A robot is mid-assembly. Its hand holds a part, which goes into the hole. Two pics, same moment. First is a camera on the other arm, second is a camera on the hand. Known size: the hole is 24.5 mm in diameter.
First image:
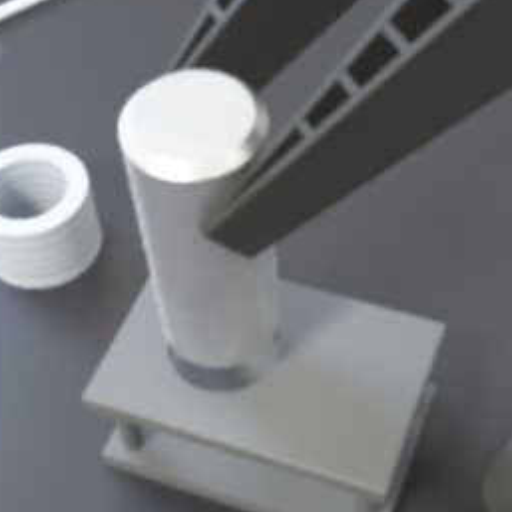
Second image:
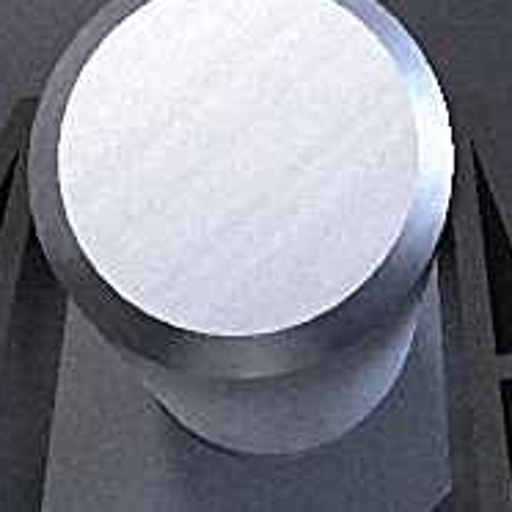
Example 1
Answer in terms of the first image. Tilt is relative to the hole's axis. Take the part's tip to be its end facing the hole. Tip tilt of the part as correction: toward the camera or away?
As correction, the tip should be tilted 2.9° toward the camera.
